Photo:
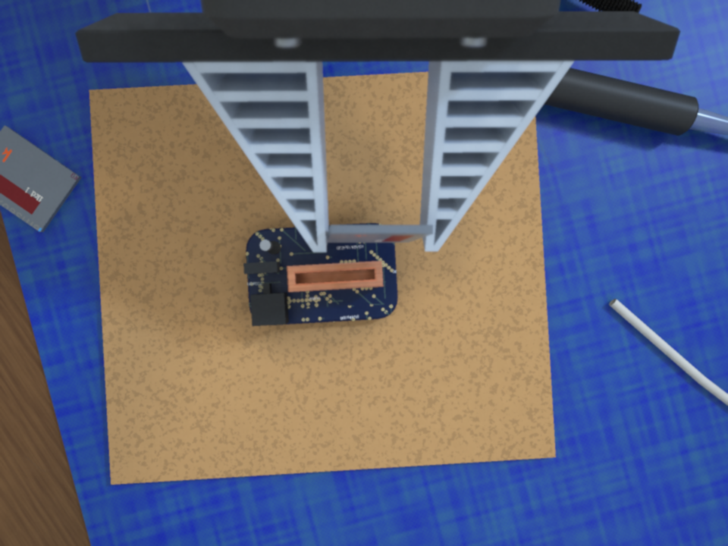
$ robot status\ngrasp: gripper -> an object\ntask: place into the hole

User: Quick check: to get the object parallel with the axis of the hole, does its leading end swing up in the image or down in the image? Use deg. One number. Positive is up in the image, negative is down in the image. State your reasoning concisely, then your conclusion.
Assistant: Leading end at x=367, y=239
30 mm back along its center line: x=381, y=230
If it were straight, that would be at x=369, y=230
The difference has a component of 0.5 px up in the image
At about 4.24 px/mm, that's 0.5 / 4.24 = 0.1 mm
Its rear end leans asin(0.1 / 30) = 0° that way
=> 0

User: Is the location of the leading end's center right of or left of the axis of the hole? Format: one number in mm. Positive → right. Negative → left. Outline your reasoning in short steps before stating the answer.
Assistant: Leading end at x=367, y=239, hole at x=335, y=276
Gap along the axis ≈ 12.9 mm
Pushed straight in, it lands at x=366, y=242
Its miss has a component of 31.7 px right
Scale that way ≈ 3.17 px/mm
Offset = 31.7 / 3.17 = 10.0 mm
=> 10.0

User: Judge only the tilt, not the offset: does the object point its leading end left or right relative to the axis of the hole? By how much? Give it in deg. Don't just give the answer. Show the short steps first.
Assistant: Leading end at x=367, y=239
30 mm back along its center line: x=381, y=230
If it were straight, that would be at x=369, y=230
The difference has a component of 11.9 px right
At about 4.24 px/mm, that's 11.9 / 4.24 = 2.8 mm
Its rear end leans asin(2.8 / 30) = 5° that way, so its leading end points left
=> Left, 5 deg

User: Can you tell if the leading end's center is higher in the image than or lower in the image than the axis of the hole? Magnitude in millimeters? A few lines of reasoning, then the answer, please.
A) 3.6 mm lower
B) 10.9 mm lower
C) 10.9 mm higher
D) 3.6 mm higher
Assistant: Leading end at x=367, y=239, hole at x=335, y=276
Gap along the axis ≈ 12.9 mm
Pushed straight in, it lands at x=366, y=242
Its miss has a component of 34.4 px up in the image
Scale that way ≈ 3.16 px/mm
Offset = 34.4 / 3.16 = 10.9 mm
=> C

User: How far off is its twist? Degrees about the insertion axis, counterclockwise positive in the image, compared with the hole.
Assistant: -3

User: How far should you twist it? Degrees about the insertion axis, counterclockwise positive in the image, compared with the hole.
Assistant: +3

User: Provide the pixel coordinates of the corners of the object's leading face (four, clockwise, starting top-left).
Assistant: x=326, y=235, x=407, y=235, x=408, y=242, x=326, y=242

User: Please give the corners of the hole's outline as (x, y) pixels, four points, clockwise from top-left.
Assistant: x=294, y=273, x=374, y=268, x=375, y=279, x=295, y=283

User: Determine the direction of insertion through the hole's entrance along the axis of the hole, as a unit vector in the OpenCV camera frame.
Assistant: [-0.01, 0.01, 1.00]

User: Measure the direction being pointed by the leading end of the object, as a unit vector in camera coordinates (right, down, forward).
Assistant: [-0.10, 0.01, 0.99]
